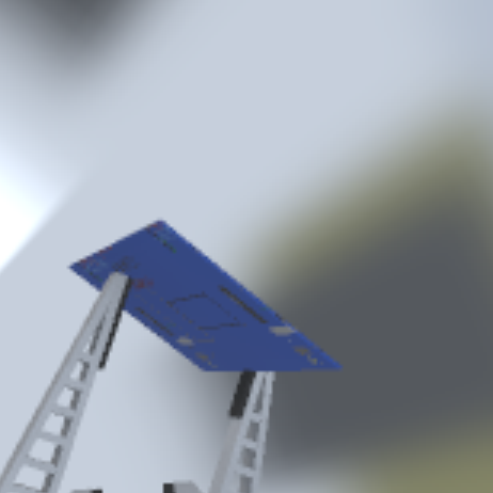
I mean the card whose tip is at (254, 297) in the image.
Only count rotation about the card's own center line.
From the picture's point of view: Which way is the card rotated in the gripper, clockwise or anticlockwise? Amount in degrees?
clockwise, 16.6 degrees
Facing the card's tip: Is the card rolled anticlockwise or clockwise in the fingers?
clockwise
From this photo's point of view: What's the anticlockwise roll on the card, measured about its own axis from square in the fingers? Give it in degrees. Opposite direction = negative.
-16.6
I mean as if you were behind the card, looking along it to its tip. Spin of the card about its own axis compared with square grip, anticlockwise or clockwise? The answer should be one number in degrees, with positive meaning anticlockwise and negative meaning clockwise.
16.6
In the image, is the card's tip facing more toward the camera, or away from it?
toward
